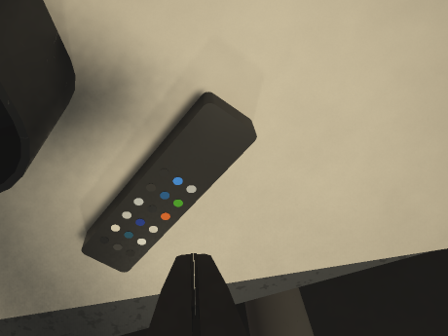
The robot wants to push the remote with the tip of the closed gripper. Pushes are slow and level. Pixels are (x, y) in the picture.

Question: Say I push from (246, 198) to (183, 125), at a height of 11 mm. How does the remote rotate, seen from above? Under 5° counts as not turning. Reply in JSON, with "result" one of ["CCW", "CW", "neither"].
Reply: {"result": "CCW"}
